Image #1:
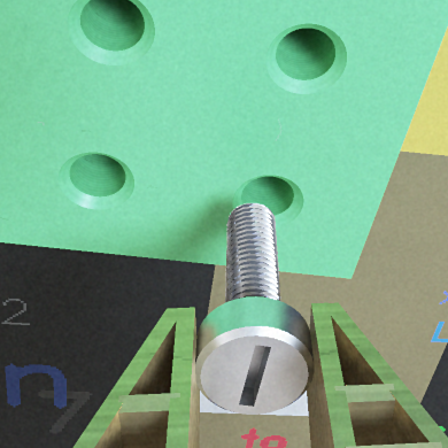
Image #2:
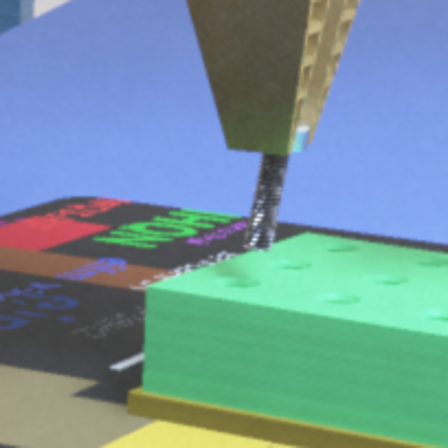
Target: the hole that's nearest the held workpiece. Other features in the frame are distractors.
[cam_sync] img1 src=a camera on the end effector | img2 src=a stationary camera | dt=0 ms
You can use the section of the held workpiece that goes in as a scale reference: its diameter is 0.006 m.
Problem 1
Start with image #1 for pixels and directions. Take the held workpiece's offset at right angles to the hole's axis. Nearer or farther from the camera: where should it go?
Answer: farther
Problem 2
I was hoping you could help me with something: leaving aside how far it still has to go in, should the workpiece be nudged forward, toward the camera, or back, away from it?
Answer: back
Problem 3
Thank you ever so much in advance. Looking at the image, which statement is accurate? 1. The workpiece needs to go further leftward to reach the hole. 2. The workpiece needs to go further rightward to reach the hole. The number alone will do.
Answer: 2
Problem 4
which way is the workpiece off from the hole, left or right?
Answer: left
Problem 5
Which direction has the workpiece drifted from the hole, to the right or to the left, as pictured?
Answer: It has drifted to the left.
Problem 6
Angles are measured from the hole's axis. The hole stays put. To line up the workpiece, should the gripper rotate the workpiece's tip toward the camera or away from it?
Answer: Rotate the tip 9° toward the camera.
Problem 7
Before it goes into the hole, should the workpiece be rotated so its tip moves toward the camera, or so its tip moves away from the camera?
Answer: It should be rotated so its tip moves toward the camera.
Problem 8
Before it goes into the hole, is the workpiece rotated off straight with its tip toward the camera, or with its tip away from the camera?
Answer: It's rotated with its tip away from the camera.
